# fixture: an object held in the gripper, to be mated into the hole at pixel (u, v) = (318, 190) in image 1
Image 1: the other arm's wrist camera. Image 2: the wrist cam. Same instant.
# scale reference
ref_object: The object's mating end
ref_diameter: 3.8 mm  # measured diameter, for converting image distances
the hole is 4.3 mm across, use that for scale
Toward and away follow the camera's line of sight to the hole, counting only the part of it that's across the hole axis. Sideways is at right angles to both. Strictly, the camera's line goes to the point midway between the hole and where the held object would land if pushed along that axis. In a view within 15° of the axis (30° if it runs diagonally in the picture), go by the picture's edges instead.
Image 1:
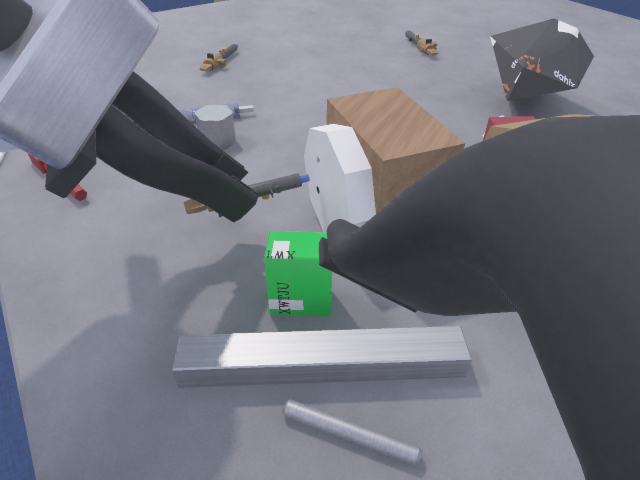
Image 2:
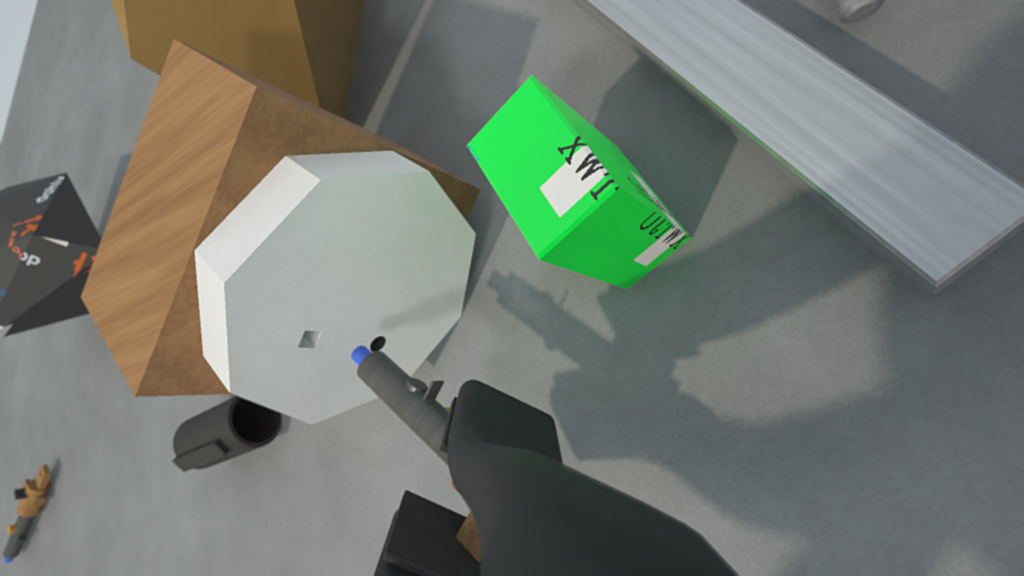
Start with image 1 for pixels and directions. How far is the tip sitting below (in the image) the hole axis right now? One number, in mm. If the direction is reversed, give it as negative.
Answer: -7.3
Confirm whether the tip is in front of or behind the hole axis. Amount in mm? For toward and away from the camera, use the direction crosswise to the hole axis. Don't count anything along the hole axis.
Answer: 6.2 mm in front
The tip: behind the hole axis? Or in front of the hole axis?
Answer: in front
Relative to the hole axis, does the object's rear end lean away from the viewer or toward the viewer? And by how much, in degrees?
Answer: 2.2° away
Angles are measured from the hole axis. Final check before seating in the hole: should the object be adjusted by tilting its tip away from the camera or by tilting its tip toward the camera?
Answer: It should be adjusted by tilting its tip 2.2° away from the camera.
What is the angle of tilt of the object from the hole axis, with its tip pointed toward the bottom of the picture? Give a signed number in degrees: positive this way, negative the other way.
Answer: -1.6
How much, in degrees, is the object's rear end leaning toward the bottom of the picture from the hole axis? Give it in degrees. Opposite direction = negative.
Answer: 1.6
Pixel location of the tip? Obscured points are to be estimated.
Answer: [308, 177]
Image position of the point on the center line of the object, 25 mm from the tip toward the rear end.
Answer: [261, 189]
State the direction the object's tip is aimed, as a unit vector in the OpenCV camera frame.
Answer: [0.93, -0.26, 0.24]
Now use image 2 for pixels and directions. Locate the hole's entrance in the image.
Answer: [377, 343]
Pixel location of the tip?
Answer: [358, 352]
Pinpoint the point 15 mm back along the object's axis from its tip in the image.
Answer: [402, 394]
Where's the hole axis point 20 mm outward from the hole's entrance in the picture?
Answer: [431, 393]
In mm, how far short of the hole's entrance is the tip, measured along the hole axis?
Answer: 5.5 mm
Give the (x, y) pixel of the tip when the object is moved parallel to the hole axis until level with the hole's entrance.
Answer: [344, 339]
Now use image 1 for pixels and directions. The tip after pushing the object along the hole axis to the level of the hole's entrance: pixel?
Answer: [318, 175]
